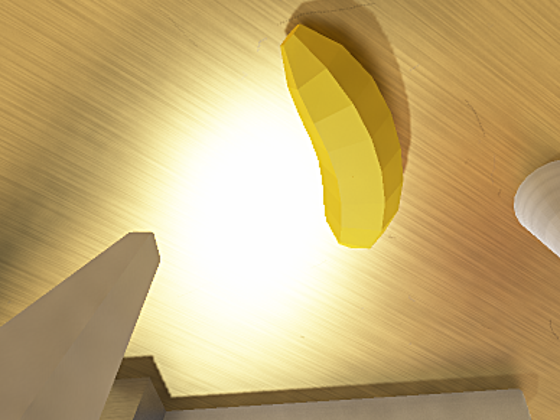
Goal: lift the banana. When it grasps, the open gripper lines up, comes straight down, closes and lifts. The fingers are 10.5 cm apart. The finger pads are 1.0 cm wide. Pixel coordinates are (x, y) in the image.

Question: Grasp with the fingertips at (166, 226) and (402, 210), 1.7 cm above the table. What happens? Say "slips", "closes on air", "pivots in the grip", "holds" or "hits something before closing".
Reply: slips
